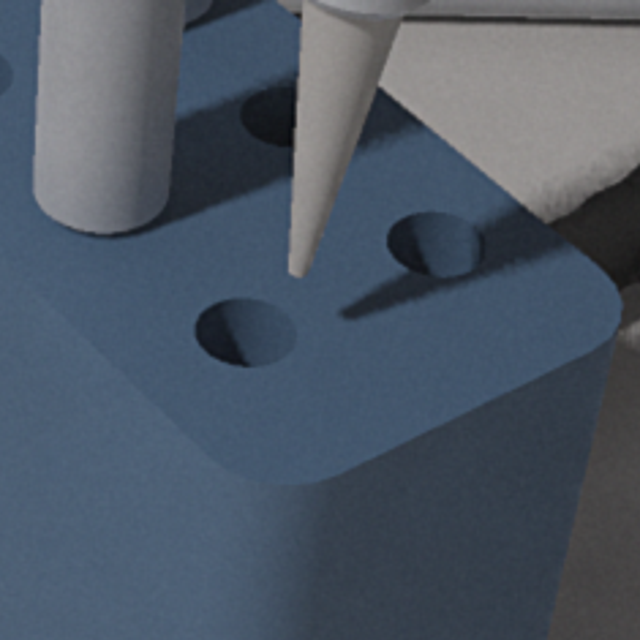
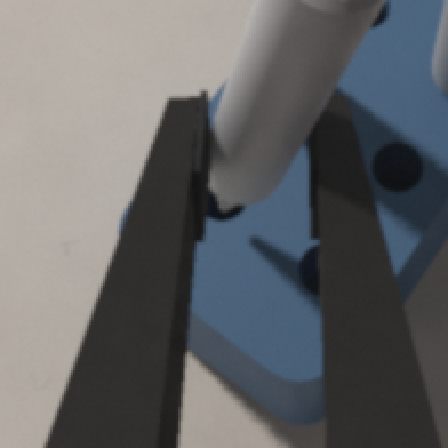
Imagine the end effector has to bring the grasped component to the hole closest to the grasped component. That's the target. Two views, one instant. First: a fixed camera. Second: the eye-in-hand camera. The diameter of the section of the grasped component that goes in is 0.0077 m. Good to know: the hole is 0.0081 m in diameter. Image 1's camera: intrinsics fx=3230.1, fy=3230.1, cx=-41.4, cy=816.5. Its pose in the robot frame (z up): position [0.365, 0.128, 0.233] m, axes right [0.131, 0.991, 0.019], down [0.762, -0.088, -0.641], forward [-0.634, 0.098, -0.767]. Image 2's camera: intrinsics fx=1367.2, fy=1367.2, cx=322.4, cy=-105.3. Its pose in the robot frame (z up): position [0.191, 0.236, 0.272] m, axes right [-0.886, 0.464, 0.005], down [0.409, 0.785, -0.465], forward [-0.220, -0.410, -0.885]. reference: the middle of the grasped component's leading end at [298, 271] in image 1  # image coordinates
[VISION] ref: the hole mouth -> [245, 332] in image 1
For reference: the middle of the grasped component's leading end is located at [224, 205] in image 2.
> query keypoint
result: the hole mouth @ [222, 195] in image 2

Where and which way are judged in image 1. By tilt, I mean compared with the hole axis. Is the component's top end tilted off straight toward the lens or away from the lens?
Away from the lens, 9 degrees.

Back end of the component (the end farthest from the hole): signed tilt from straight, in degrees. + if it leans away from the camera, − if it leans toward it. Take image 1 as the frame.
9°
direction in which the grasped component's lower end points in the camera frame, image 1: [-0.11, 0.74, 0.67]
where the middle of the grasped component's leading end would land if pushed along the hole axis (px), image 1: [290, 336]
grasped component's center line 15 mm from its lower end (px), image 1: [334, 98]
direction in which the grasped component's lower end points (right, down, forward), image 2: [-0.16, 0.43, 0.89]

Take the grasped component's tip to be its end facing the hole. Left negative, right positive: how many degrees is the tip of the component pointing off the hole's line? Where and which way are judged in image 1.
-4°

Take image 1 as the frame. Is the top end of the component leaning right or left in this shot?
Right.
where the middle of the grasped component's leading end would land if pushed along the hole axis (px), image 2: [227, 217]
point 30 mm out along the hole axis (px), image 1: [282, 14]
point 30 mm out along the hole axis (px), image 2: [209, 135]

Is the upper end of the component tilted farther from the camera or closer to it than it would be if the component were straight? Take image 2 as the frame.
closer

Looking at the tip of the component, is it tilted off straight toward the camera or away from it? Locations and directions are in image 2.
Away
